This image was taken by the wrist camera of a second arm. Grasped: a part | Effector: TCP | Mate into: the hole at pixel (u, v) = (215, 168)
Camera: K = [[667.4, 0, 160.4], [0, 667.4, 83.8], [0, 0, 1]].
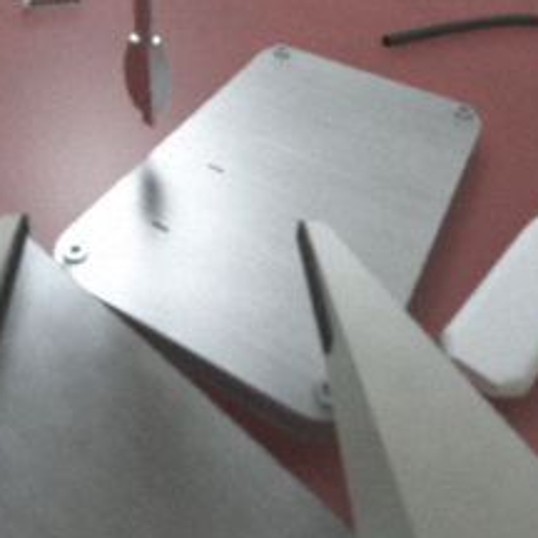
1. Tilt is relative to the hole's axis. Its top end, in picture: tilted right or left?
left

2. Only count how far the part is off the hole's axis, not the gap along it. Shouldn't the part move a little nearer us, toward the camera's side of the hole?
Yes

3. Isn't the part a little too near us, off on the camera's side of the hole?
No

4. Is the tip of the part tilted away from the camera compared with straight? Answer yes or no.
yes

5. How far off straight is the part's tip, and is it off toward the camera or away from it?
5°, away from the camera

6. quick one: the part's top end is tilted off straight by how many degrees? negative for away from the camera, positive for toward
+5°

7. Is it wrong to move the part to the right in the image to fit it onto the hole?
No

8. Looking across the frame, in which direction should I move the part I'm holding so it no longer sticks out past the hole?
To the right.
